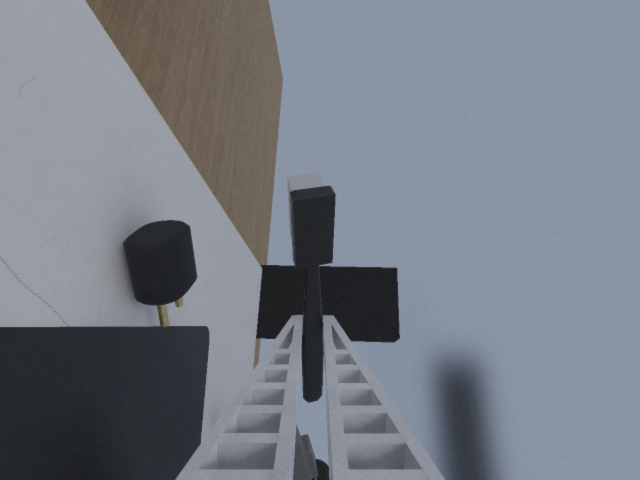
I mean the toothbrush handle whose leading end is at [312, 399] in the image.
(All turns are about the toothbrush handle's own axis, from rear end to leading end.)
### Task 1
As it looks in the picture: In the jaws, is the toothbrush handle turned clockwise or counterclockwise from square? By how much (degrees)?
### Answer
counterclockwise, 14 degrees
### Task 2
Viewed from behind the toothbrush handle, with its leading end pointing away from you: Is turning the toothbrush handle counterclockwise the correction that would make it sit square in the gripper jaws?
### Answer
no
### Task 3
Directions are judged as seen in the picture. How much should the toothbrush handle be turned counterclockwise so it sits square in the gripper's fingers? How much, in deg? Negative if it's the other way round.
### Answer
-14
